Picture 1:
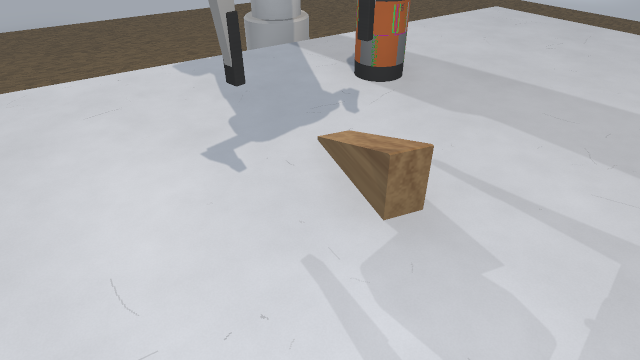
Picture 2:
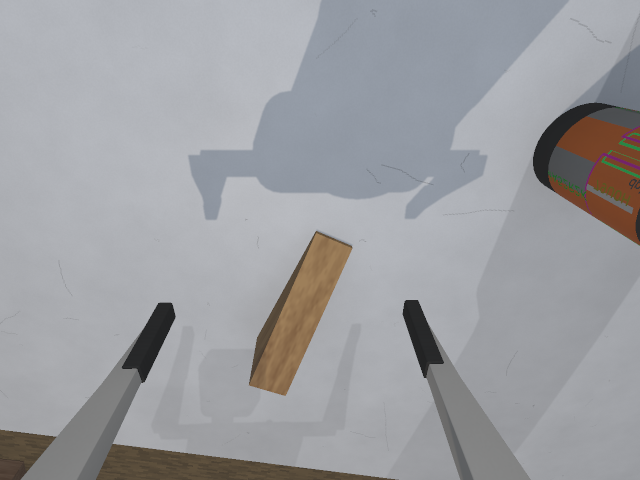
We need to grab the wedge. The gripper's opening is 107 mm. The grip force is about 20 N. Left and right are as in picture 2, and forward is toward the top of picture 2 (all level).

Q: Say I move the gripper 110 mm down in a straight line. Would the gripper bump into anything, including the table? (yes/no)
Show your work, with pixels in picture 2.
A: Path of the gripper's tip: [289, 308] to [297, 209]
Height above the table: 65 mm to -45 mm
After 65 mm, a finger hits the table at [388, 244].
Answer: yes
